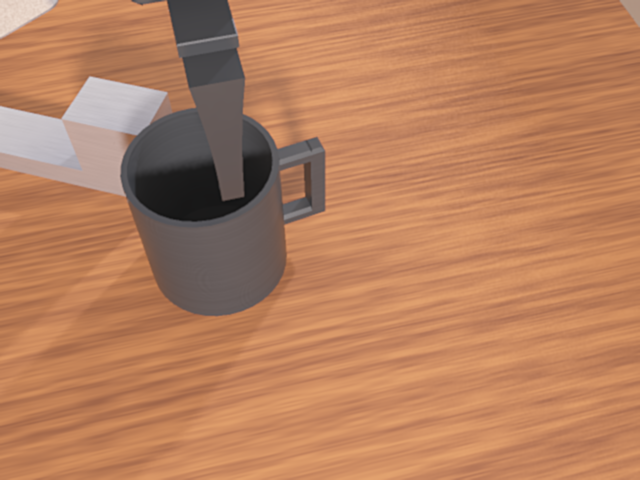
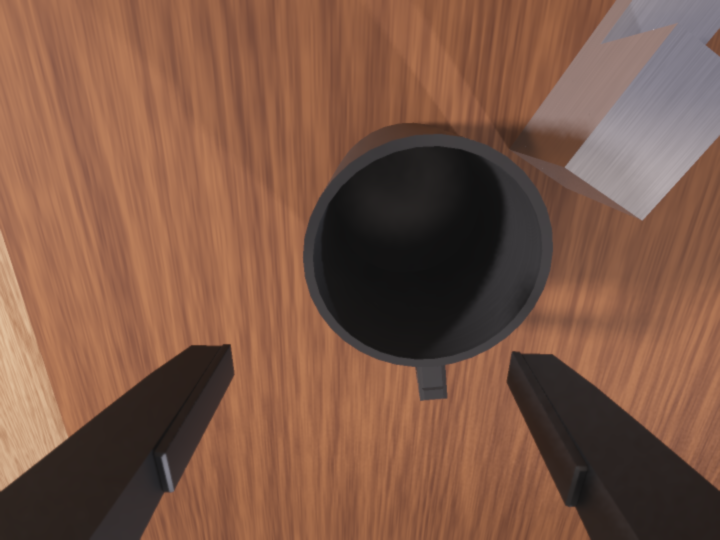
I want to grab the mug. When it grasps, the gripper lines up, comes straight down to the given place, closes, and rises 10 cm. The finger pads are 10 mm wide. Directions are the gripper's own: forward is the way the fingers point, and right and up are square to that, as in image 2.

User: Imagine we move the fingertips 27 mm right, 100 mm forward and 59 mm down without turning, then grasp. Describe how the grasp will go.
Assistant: It's held firmly, and lifts cleanly.

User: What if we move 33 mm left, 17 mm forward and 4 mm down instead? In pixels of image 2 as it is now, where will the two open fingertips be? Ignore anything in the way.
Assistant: (147, 334) and (377, 340)

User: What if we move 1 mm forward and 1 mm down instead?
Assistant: (234, 359) and (507, 366)

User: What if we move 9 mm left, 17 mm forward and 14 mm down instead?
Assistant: (225, 365) and (453, 371)

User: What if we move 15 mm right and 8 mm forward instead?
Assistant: (297, 343) and (555, 349)
